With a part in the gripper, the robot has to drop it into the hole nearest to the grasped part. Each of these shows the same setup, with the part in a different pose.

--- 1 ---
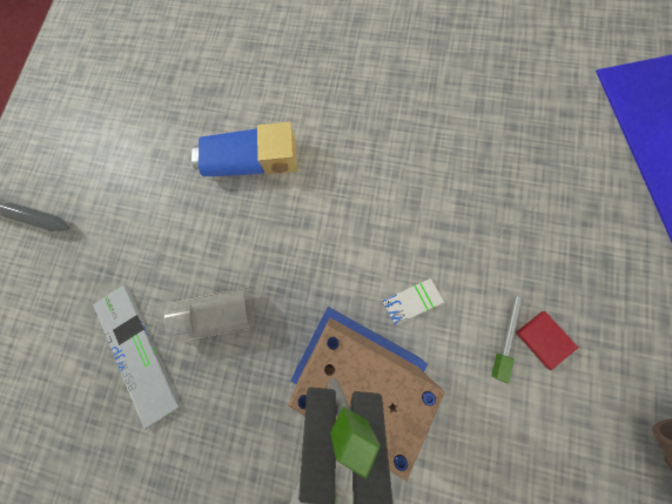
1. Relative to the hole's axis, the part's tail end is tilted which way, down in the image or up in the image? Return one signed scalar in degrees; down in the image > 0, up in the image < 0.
-0.3
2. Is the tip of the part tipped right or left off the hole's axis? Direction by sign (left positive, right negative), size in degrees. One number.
6.4
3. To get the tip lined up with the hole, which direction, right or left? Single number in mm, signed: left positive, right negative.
2
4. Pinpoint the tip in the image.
(333,384)
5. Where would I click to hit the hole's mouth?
(329,370)
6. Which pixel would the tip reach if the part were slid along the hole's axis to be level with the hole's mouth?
(334,370)
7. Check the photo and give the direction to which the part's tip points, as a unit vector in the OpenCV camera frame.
[-0.01, 0.22, 0.97]

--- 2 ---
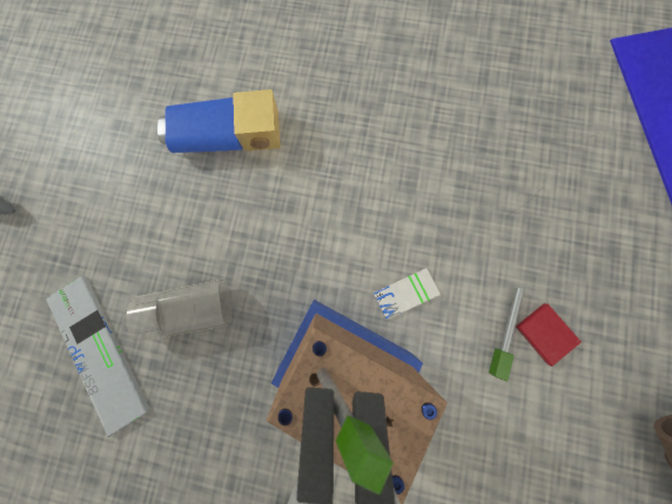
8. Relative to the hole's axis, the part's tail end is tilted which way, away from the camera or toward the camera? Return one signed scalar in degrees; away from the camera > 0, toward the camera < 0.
4.9
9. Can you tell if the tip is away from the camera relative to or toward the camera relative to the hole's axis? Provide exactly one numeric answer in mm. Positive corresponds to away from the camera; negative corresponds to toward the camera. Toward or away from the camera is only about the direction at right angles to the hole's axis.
-3
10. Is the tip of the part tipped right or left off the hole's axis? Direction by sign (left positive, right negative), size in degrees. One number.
12.2
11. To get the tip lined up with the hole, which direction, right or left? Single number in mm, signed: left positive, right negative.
3
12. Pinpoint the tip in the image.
(322,373)
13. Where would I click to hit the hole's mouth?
(315,379)
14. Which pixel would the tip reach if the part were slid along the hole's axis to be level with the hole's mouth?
(322,372)
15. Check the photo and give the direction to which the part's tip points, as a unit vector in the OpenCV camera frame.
[-0.15, 0.07, 0.99]
